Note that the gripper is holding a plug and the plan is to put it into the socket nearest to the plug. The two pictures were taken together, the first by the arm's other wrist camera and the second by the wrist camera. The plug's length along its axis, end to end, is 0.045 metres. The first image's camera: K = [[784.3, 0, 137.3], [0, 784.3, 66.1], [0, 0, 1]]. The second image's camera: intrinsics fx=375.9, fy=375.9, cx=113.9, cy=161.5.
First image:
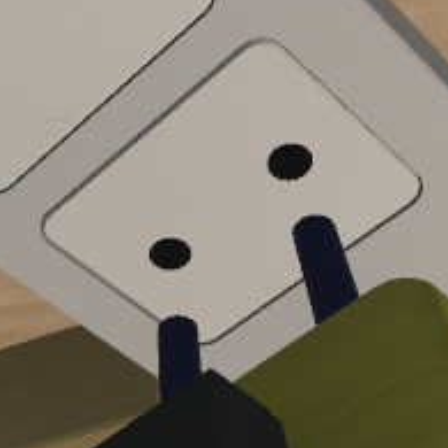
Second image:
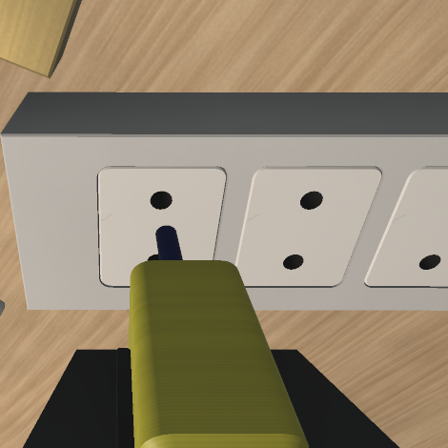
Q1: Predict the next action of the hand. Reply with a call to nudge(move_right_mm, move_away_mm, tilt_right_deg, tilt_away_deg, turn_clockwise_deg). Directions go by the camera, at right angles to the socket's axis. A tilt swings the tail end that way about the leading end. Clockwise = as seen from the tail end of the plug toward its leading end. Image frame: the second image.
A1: nudge(0.3, -0.2, 0, 0, 0)
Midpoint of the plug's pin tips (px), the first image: (242, 279)
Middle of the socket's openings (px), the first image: (227, 209)
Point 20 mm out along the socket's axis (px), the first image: (249, 343)
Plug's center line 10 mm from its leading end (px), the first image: (255, 355)
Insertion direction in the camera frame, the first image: [0.00, -0.47, 0.88]
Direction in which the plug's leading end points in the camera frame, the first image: [0.00, -0.47, 0.88]
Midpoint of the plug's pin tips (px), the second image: (162, 266)
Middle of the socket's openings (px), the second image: (158, 232)
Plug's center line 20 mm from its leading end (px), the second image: (176, 349)
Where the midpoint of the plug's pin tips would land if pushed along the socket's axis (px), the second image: (157, 233)
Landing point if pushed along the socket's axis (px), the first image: (231, 210)
